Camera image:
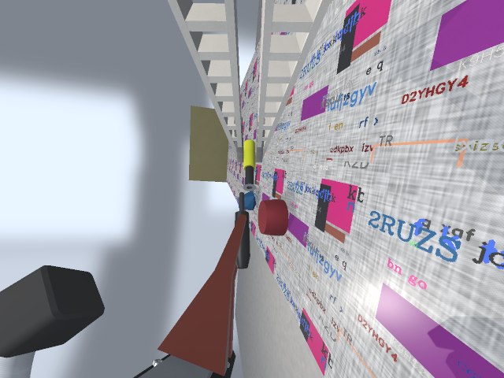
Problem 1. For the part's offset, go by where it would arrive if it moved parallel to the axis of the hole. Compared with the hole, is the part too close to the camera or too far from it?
Too far

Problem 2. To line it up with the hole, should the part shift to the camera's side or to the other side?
the camera's side

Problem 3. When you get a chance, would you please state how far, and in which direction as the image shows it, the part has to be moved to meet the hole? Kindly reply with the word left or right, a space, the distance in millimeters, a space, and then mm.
right 6.2 mm

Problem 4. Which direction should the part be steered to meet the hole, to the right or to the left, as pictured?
It should be steered to the right.

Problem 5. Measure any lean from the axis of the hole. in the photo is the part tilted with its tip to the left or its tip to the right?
left

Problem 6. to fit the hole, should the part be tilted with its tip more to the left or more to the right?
right
